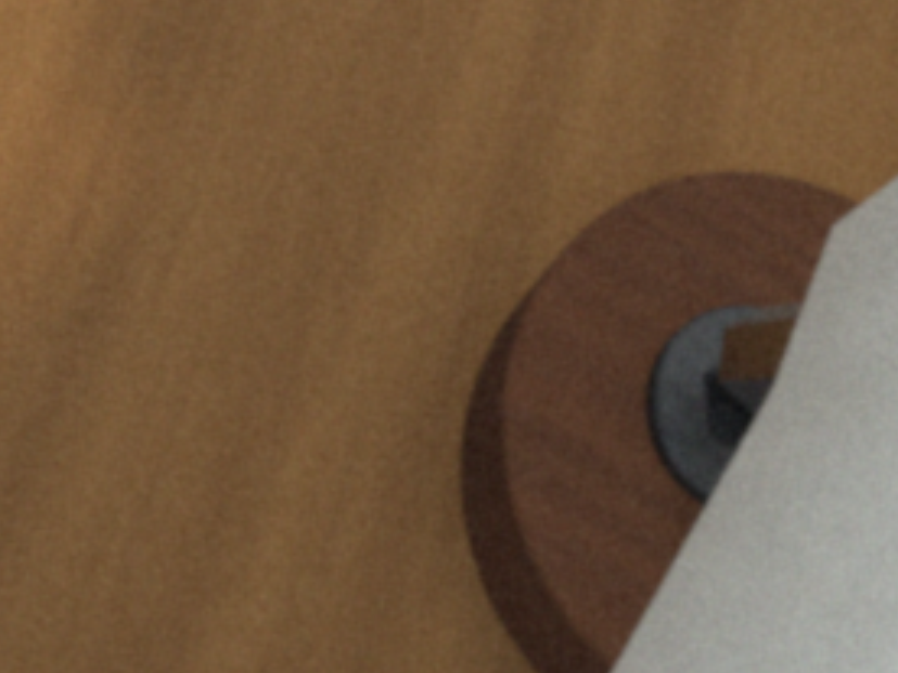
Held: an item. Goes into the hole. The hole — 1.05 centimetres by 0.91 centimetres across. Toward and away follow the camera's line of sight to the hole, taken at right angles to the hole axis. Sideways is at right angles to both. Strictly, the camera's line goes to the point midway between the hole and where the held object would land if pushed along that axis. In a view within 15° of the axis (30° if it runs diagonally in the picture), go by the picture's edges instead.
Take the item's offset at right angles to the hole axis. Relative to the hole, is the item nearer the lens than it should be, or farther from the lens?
Nearer

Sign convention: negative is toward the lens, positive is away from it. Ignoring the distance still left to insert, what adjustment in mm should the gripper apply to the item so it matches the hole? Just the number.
1.7

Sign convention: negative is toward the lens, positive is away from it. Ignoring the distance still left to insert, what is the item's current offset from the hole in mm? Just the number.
-1.7

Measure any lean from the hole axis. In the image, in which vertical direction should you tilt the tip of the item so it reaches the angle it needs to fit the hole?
Down

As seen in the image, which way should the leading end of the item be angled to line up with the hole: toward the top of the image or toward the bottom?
bottom

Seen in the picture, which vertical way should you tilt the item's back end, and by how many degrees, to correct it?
Up, 15°

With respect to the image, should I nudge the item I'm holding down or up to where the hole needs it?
down

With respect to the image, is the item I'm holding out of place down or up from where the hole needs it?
up

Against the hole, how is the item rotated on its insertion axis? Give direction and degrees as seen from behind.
Clockwise 5°

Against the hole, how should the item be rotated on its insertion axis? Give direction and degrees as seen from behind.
Anticlockwise 5°
